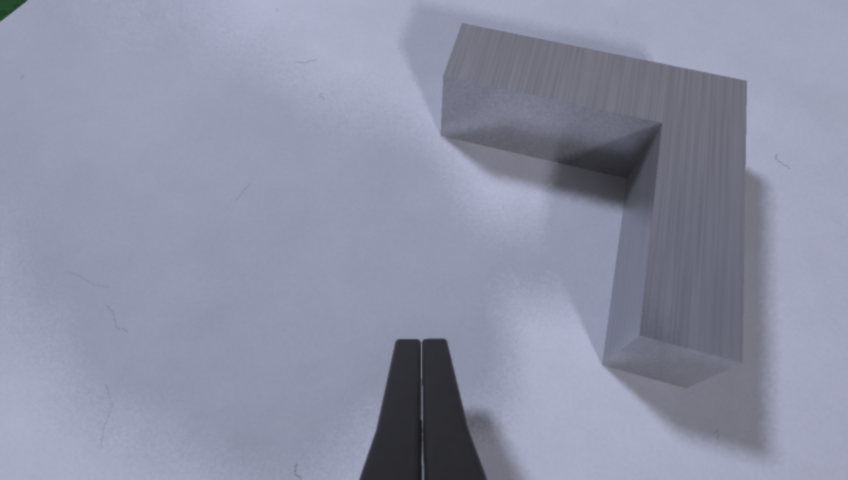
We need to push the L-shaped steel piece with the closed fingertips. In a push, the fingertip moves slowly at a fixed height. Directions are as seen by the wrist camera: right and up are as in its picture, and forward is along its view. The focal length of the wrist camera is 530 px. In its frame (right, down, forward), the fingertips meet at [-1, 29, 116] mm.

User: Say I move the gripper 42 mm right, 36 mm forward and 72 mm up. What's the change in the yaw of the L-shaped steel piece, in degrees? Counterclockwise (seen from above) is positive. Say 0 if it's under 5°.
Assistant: -20
